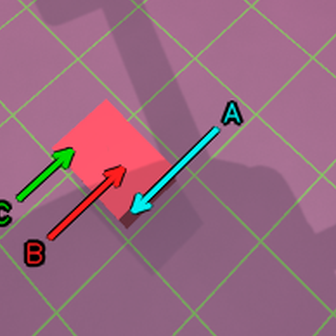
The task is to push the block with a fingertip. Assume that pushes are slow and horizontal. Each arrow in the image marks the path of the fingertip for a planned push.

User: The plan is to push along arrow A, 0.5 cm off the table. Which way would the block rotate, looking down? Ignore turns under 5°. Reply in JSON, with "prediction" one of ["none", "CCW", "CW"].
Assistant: {"prediction": "CW"}
